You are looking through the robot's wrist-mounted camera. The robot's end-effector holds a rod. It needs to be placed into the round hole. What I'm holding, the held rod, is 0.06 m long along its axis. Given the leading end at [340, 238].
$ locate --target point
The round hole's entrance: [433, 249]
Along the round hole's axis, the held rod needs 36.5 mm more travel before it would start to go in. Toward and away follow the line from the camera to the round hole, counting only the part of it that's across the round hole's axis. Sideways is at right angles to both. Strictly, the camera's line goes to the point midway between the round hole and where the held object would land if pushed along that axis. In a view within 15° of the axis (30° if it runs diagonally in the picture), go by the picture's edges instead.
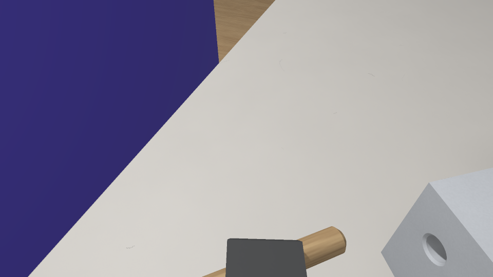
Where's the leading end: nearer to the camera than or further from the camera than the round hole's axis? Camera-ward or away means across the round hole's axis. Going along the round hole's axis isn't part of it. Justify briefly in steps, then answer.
Leading end at [340, 238], round hole at [433, 249]
Gap along the axis ≈ 36.5 mm
Pushed straight in, it lands at [434, 214]
Its miss has a component of 15.1 px nearer to the camera
Scale that way ≈ 1.71 px/mm
Offset = 15.1 / 1.71 = 8.8 mm
Final answer: Nearer
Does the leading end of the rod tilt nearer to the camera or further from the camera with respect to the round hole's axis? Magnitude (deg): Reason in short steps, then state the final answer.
Leading end at [340, 238]
10 mm back along its center line: [315, 248]
If it were straight, that would be at [313, 245]
The difference has a component of 1.1 px nearer to the camera
At about 0.85 px/mm, that's 1.1 / 0.85 = 1.3 mm
Its tail end leans asin(1.3 / 10) = 7° that way, so its leading end points further from the camera
Final answer: Further, 7 degrees
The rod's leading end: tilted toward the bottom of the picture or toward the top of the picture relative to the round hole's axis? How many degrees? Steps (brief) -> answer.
Leading end at [340, 238]
10 mm back along its center line: [315, 248]
If it were straight, that would be at [313, 245]
The difference has a component of 4.0 px toward the bottom of the picture
At about 3.2 px/mm, that's 4.0 / 3.2 = 1.2 mm
Its tail end leans asin(1.2 / 10) = 7° that way, so its leading end points toward the top of the picture
Final answer: Up, 7 degrees
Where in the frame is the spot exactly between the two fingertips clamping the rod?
[261, 251]
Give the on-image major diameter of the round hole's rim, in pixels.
31 px
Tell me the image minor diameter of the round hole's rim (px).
16 px
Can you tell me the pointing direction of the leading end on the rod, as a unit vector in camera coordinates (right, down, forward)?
[0.92, -0.24, 0.32]
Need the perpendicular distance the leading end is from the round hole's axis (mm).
14.3 mm
